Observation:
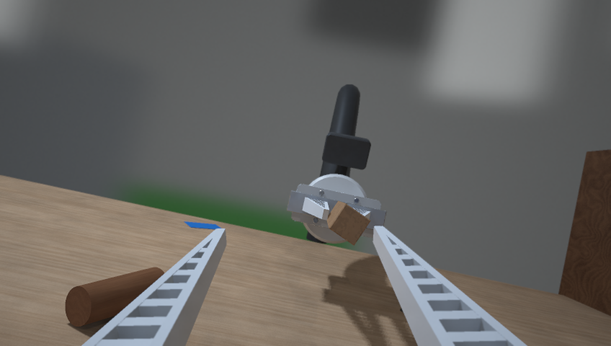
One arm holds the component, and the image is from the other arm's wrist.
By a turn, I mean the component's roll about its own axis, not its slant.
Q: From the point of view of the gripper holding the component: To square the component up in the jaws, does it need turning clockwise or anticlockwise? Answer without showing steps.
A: clockwise

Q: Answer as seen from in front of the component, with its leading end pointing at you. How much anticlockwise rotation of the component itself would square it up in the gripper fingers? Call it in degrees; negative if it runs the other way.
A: +22

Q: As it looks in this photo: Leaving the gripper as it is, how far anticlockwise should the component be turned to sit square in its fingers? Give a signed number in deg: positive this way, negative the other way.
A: +22
